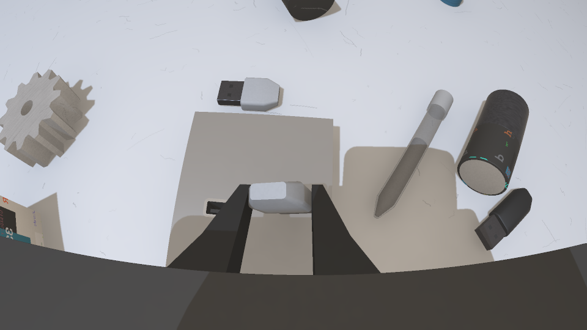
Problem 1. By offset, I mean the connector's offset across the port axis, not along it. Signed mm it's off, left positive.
-27.4 mm
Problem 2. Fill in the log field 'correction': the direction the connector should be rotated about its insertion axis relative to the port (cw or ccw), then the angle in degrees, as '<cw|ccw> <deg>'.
cw 3
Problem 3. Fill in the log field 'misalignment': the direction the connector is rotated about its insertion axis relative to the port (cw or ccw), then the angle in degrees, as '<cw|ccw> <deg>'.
ccw 3
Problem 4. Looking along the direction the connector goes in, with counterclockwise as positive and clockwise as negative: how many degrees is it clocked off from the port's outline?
3°
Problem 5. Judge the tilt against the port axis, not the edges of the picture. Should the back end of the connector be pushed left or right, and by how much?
Right, 16°
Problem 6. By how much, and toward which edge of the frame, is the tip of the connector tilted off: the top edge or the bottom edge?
5° toward the top edge
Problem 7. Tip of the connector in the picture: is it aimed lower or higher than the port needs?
higher
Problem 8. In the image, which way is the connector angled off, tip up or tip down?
Tip up
